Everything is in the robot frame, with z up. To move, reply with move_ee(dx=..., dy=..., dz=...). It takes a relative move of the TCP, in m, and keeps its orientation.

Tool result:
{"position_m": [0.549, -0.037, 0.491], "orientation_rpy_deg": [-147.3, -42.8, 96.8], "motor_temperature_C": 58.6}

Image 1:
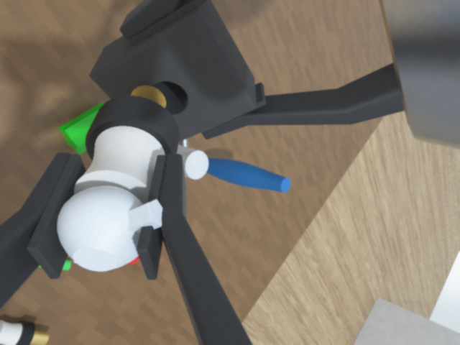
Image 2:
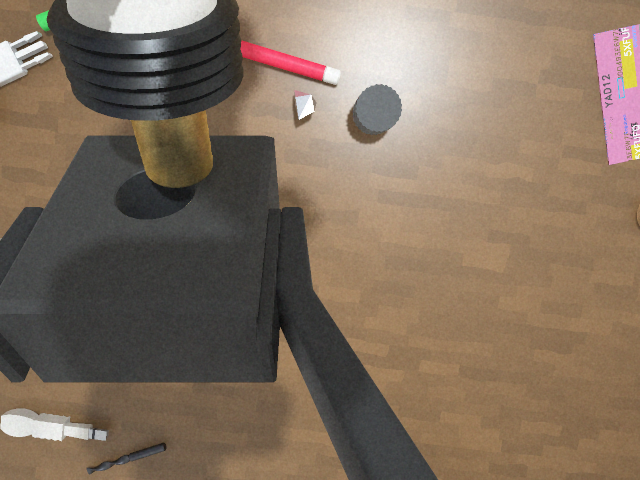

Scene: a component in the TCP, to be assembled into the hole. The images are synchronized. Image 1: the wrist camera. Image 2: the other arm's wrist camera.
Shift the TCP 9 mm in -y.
move_ee(dx=0.000, dy=-0.009, dz=0.000)
